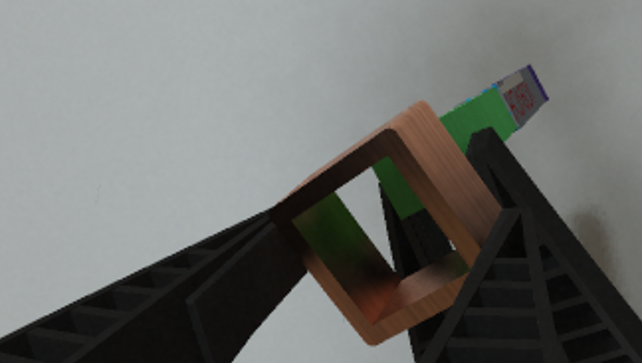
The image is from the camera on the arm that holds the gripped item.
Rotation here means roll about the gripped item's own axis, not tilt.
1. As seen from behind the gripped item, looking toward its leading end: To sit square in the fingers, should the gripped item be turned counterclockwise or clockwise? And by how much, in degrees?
Clockwise, 30°
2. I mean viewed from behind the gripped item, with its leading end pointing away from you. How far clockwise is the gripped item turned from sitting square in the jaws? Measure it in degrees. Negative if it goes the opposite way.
-30
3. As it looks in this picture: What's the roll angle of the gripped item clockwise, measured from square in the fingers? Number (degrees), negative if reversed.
-30
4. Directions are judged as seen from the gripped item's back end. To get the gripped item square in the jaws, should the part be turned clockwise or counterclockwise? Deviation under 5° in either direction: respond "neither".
Clockwise
